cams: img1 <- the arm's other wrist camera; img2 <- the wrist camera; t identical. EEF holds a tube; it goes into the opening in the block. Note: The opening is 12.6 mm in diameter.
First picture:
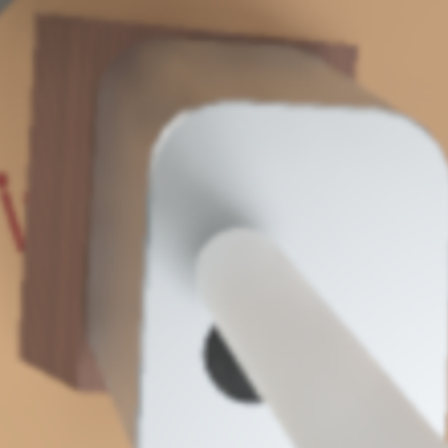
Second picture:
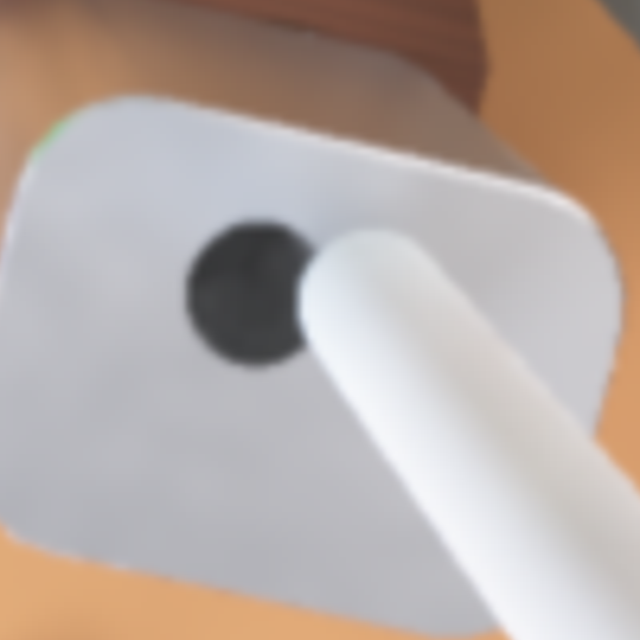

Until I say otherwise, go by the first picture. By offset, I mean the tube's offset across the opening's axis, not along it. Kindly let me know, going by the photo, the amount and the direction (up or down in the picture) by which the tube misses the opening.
Up, 9.8 mm

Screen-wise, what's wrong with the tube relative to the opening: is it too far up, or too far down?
It's too far up on the screen.

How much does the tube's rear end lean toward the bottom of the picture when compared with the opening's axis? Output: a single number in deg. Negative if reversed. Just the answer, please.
0

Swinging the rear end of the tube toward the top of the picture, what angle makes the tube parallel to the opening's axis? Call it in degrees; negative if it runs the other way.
0
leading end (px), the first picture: [242, 277]
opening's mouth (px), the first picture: [251, 355]
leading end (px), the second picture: [371, 302]
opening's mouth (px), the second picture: [257, 293]
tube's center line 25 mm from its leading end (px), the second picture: [460, 415]
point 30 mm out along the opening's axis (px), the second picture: [349, 432]
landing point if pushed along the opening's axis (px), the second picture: [371, 301]
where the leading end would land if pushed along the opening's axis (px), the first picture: [242, 276]

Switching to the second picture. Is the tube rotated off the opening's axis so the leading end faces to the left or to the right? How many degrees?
0°
